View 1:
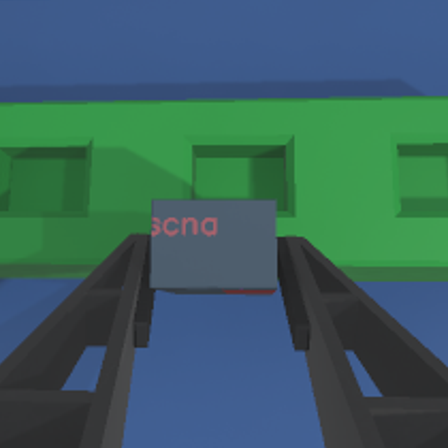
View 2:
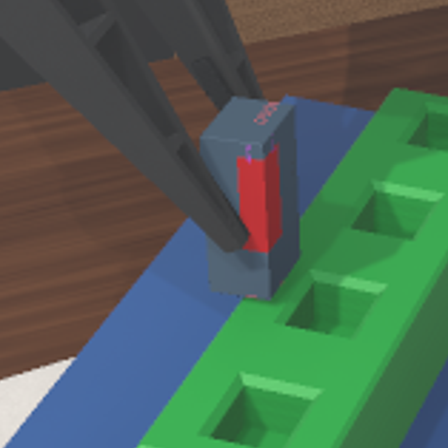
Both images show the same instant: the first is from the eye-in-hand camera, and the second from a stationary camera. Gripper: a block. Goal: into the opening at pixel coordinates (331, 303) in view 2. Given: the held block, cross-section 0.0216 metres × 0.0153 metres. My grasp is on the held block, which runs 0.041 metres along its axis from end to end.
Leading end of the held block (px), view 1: [223, 260]
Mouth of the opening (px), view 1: [238, 175]
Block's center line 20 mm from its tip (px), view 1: [219, 253]
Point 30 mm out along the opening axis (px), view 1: [234, 137]
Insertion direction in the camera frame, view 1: [0.09, 0.25, 0.96]
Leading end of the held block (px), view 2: [255, 274]
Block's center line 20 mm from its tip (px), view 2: [251, 200]
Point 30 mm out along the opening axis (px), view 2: [335, 192]
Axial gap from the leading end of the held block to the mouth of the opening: 1.7 mm
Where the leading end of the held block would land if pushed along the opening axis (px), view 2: [255, 280]
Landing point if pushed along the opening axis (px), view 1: [224, 261]

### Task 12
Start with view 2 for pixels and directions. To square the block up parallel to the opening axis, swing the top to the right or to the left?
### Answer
Right

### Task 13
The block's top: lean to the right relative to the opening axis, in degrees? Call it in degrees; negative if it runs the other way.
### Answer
-3

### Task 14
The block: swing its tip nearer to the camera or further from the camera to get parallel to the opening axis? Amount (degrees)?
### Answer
1° further

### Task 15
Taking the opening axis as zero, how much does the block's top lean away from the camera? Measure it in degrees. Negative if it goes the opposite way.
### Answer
1

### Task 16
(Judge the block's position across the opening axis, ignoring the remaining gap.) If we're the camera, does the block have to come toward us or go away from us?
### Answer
toward us

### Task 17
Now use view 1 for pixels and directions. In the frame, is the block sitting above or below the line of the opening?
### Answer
Below

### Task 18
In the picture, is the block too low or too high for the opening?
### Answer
It's too low in the picture.
